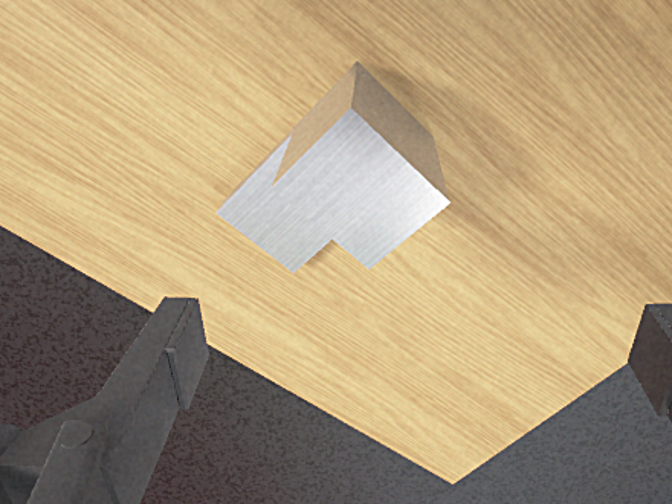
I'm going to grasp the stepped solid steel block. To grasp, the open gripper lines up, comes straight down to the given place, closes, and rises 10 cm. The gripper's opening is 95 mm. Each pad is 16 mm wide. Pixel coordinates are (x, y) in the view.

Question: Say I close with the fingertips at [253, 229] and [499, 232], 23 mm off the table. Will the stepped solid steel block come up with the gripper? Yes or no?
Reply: No
